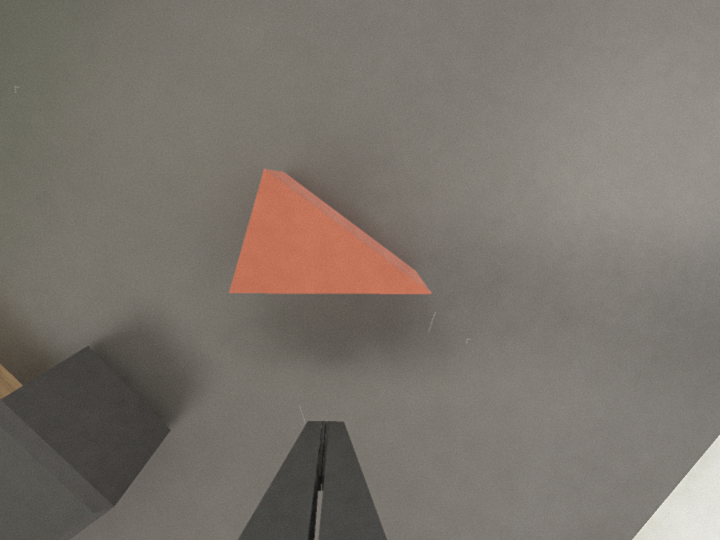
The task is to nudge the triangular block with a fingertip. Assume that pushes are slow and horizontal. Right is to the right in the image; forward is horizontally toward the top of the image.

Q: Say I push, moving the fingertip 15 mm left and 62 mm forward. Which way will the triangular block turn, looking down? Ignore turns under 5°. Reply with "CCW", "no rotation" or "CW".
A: CW

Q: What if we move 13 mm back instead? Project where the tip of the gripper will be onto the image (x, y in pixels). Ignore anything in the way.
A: (326, 461)

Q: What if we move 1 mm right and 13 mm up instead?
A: (326, 452)

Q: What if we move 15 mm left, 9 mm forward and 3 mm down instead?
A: (283, 399)

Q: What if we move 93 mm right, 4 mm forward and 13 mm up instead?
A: (625, 437)
